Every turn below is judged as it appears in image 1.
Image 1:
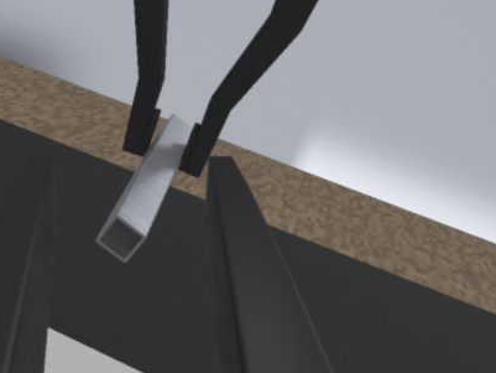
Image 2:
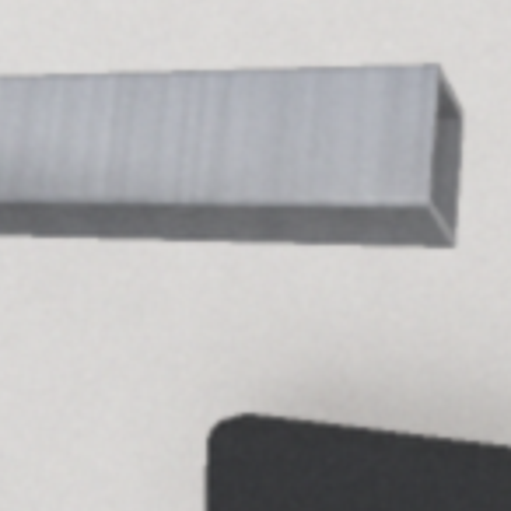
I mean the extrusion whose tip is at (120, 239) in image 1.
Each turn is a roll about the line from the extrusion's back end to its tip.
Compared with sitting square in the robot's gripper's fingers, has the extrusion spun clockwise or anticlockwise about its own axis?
Clockwise
